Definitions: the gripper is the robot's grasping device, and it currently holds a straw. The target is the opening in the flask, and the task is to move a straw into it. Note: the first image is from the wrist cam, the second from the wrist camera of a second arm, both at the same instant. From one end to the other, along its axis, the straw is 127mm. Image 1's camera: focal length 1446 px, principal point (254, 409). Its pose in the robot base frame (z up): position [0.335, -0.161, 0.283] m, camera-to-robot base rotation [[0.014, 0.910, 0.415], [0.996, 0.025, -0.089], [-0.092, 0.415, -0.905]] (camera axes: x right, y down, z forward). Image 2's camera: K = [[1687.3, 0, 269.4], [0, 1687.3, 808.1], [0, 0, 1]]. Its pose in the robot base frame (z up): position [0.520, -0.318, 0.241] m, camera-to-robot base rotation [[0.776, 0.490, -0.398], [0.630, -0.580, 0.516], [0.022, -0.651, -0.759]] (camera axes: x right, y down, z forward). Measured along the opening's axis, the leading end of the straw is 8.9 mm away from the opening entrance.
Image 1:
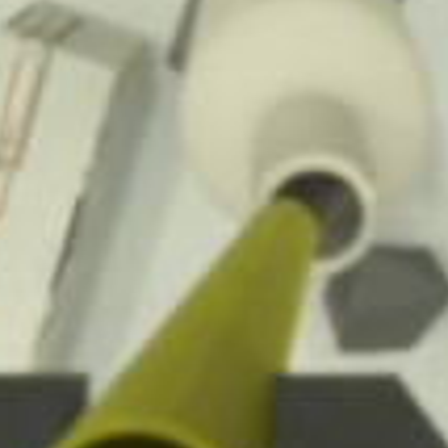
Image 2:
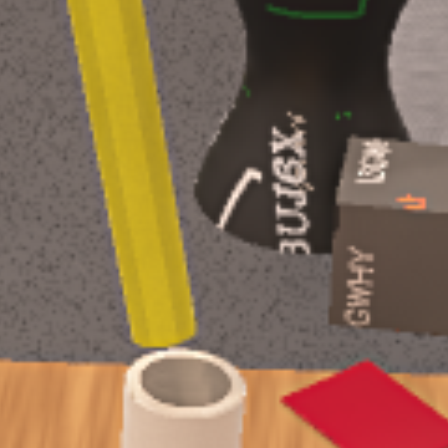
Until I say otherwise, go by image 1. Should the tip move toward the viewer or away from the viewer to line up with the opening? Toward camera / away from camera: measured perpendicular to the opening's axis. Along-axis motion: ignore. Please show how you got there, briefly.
Image 1: tip at (282, 234), opening at (315, 216)
Image 2: tip at (164, 333), opening at (185, 381)
Let g be the gap along the axis, d the offset away from image 1's camera, and s the offset to the right in image 1
s ≈ -4.2 mm
In image 1 it looks 1.8 mm out along the axis: 0.32 g + 0.95 d + 0.03 s = 1.8
In image 2 it looks 5.9 mm out along the axis: 0.84 g - 0.31 d + 0.44 s = 5.9
Solving: g = 8.9 mm, d = -1.0 mm
=> away

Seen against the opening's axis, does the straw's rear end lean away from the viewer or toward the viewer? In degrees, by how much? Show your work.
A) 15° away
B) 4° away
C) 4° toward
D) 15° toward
Tip at (282, 234)
50 mm back along its center line: (258, 283)
If it were straight, that would be at (287, 414)
The difference has a component of 125.6 px toward the viewer
At about 10.0 px/mm, that's 125.6 / 10.0 = 12.6 mm
Its rear end leans asin(12.6 / 50) = 15° that way, so its tip points away from the viewer
=> D

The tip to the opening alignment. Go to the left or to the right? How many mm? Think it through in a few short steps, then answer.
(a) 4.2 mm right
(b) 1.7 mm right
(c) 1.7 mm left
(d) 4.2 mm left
Tip at (282, 234), opening at (315, 216)
Gap along the axis ≈ 8.9 mm
Pushed straight in, it lands at (282, 211)
Its miss has a component of 32.5 px to the left
Scale that way ≈ 7.73 px/mm
Offset = 32.5 / 7.73 = 4.2 mm
=> a

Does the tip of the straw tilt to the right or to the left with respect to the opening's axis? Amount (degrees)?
right, 2°
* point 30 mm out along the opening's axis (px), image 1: (322, 303)
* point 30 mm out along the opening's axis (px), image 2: (200, 173)
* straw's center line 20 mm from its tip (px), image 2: (137, 183)
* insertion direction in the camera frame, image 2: [-0.10, 0.68, 0.73]
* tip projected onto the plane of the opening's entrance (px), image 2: (161, 390)
